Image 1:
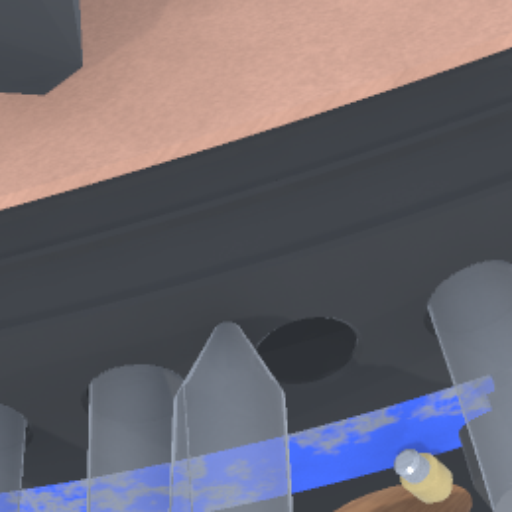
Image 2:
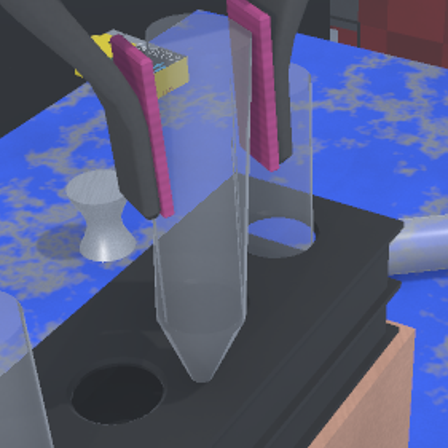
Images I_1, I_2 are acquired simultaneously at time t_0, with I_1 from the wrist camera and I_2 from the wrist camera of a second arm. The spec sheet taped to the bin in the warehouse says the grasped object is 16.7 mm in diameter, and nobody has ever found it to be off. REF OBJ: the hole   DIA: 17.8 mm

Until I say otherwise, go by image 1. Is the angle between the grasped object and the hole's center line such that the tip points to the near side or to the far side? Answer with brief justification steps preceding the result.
If it were straight, the grasped object would be seen about 50° from end-on
It's seen about 48° from end-on
Its rear end leans 50 - 48 = 2° to the near side, so its tip points to the far side
=> far side

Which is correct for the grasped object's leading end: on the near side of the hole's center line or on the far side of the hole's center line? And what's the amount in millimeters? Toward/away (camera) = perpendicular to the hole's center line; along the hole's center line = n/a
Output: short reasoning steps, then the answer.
Image 1: tip at [227, 330], hole at [307, 355]
Image 2: tip at [201, 375], hole at [116, 389]
Let g be the gap along the axis, d the offset away from image 1's camera, and s the offset to the right in image 1
s ≈ -12.2 mm
In image 1 it looks -6.9 mm out along the axis: 0.79 g + 0.61 d + 0.03 s = -6.9
In image 2 it looks 16.5 mm across the axis (right is positive): -0.65 d - 0.76 s = 16.5
Solving: g = 0.3 mm, d = -11.1 mm
=> near side, 11.1 mm

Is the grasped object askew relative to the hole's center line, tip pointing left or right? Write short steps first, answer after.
Tip at [227, 330]
30 mm back along its center line: [230, 488]
If it were straight, that would be at [246, 489]
The difference has a component of 15.7 px left
At about 7.28 px/mm, that's 15.7 / 7.28 = 2.2 mm
Its rear end leans asin(2.2 / 30) = 4° that way, so its tip points right
=> right
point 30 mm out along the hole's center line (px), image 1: [336, 507]
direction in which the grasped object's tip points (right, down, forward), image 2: [-0.05, 0.79, 0.62]
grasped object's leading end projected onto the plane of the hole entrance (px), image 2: [201, 377]
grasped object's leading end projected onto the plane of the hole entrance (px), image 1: [227, 329]

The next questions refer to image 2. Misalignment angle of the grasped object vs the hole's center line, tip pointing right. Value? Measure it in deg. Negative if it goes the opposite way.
-4
